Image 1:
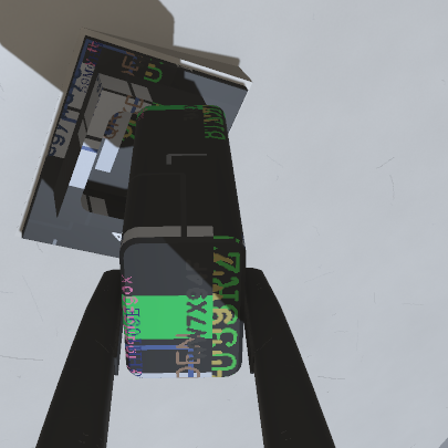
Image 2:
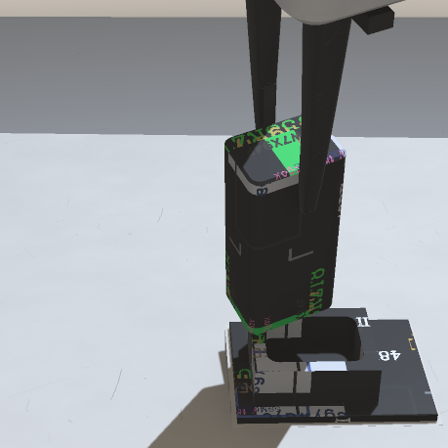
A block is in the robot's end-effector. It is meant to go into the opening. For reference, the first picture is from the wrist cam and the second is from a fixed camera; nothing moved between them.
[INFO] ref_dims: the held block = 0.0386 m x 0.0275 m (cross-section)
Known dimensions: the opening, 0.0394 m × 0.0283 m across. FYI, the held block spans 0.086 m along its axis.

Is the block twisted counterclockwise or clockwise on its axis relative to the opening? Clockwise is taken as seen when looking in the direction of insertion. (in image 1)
counterclockwise
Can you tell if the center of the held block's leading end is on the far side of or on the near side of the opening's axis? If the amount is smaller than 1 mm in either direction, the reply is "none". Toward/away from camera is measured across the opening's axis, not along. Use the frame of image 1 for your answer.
near side
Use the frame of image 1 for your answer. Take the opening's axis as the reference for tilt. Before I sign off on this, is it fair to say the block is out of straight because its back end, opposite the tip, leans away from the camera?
No
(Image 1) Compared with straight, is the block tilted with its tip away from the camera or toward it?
It's tilted with its tip away from the camera.
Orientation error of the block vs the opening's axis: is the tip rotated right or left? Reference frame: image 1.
right
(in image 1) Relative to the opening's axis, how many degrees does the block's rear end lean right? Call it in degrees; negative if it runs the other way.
-9
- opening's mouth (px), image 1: (134, 170)
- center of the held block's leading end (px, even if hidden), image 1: (181, 162)
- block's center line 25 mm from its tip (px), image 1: (182, 196)
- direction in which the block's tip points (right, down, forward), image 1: [-0.01, -0.53, 0.85]
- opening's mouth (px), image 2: (312, 338)
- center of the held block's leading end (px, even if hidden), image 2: (278, 298)
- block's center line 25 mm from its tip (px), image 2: (280, 258)
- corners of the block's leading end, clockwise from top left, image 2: (225, 291), (303, 263), (332, 306), (252, 336)
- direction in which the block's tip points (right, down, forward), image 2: [0.04, 0.74, 0.67]
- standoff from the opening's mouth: 1.36 cm
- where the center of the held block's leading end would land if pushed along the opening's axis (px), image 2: (277, 324)
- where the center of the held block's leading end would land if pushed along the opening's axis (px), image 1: (173, 142)
